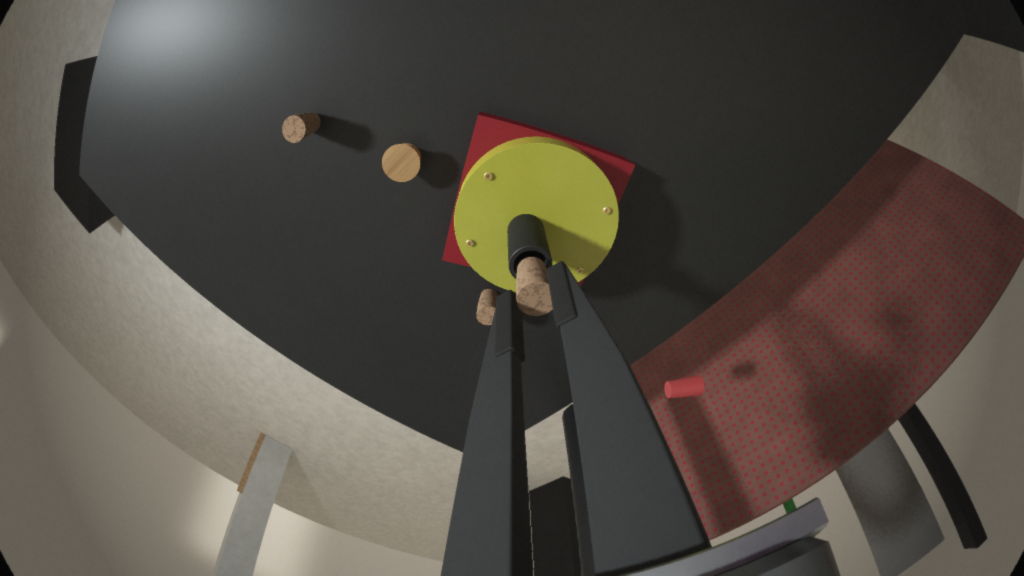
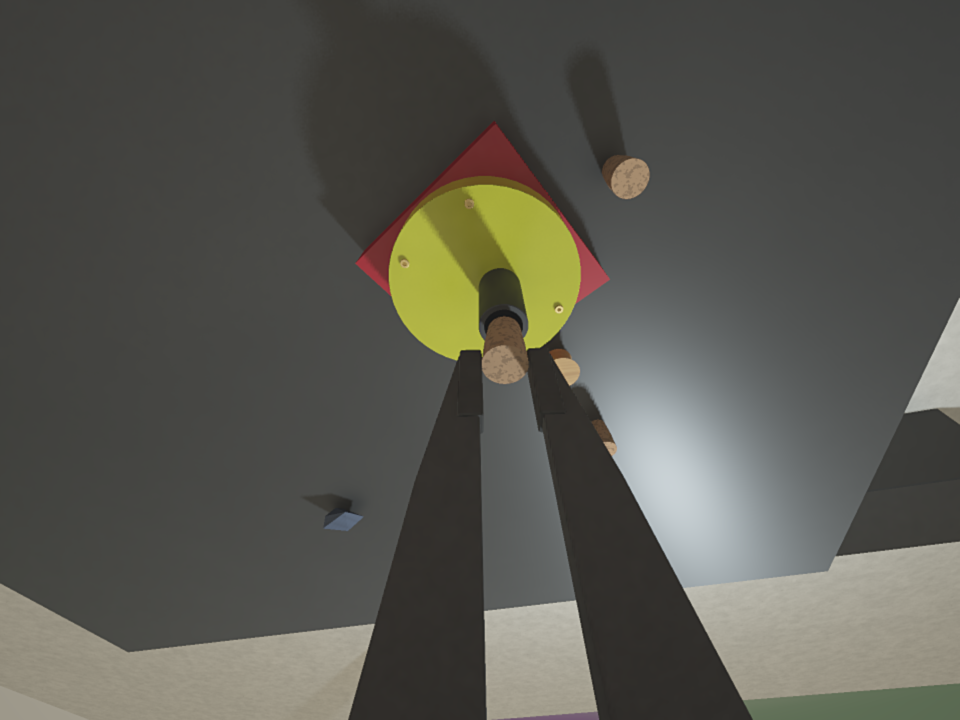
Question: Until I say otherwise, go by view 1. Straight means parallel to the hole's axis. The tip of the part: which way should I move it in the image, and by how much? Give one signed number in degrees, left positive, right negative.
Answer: -2°
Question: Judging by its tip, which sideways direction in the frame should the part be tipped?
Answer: Right
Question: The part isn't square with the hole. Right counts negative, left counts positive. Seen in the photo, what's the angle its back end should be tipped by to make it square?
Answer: 2°
